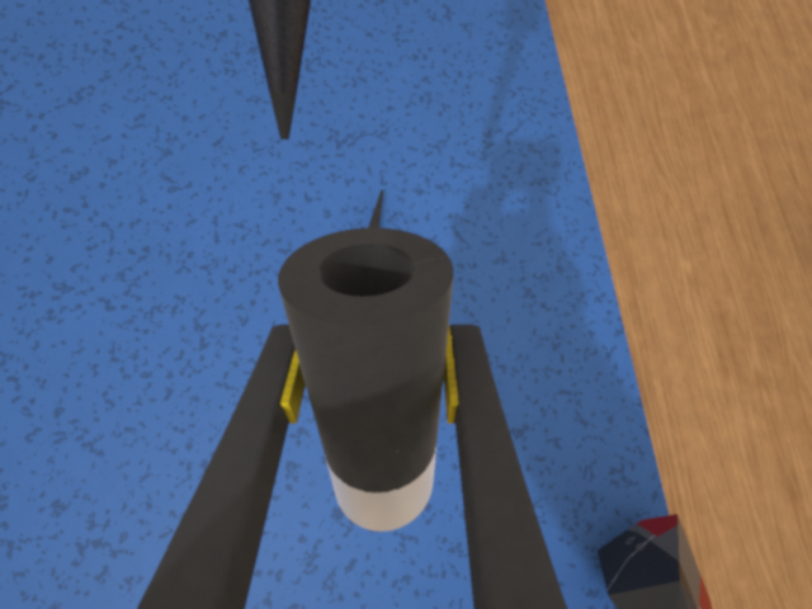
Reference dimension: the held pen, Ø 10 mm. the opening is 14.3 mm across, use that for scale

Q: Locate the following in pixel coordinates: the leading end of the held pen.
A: (284,139)
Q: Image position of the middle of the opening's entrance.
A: (367,267)
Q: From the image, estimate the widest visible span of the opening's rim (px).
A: 96 px
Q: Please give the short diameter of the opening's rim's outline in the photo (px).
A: 53 px
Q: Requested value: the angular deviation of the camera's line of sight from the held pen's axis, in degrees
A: 82 deg
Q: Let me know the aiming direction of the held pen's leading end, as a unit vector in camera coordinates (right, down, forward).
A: [-0.13, 0.85, 0.51]
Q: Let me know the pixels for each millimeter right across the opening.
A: 6.7
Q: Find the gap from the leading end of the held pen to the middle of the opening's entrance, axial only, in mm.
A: 18 mm
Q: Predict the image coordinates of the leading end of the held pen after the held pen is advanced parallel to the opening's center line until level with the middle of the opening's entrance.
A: (309,265)
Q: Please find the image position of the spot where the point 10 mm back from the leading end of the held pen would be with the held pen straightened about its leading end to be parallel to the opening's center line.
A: (263,34)
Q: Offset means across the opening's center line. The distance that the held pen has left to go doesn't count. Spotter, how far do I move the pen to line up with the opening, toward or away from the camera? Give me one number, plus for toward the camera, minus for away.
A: +2 mm
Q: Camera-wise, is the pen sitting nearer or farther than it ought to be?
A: farther
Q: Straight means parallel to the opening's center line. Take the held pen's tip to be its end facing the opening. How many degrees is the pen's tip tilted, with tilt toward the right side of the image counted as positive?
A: -9°
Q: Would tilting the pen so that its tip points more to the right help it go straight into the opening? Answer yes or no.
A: yes
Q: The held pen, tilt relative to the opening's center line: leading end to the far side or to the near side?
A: Near side
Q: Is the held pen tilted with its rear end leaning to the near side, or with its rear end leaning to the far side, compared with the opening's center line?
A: Far side
